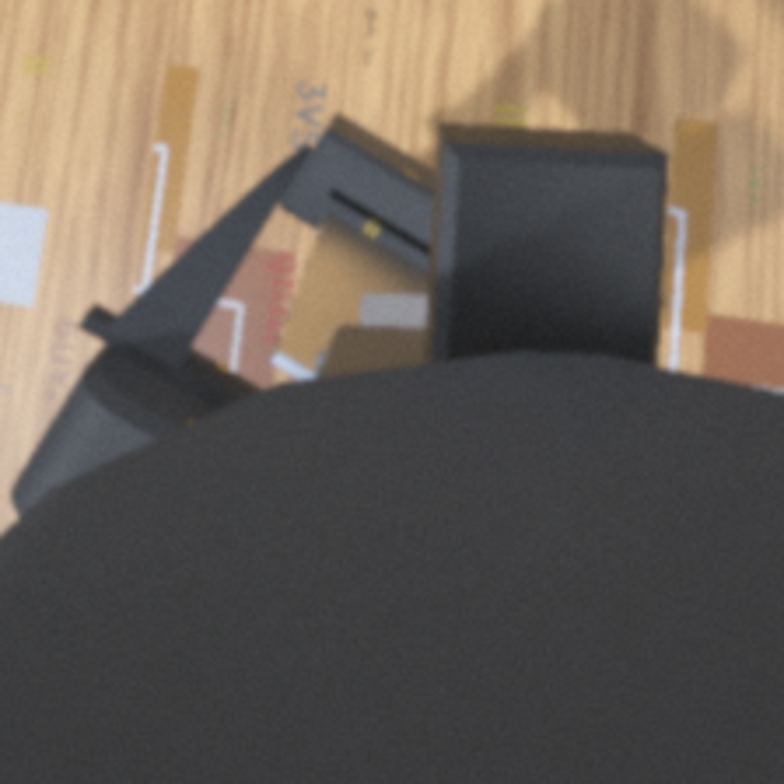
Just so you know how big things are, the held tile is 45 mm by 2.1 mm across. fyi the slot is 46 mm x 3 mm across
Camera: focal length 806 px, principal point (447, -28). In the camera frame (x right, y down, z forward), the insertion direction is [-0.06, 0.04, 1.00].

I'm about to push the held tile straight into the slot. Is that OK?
Yes. It's lined up and straight, so push it straight in.

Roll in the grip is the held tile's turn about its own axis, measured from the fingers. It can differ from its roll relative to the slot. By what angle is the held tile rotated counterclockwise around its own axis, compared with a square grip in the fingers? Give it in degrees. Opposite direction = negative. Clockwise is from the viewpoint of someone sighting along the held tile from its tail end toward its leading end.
-28
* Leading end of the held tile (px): (395, 256)
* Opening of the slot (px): (395, 230)
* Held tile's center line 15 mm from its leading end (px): (395, 274)
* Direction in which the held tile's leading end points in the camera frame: [-0.06, 0.04, 1.00]

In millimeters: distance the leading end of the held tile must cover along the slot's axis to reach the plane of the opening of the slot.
Can't tell exactly at this size: about 9 to 35 mm. A closer look would help.
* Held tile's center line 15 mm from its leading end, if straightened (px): (395, 274)
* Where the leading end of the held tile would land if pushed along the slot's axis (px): (396, 230)
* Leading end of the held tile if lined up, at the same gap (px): (394, 256)
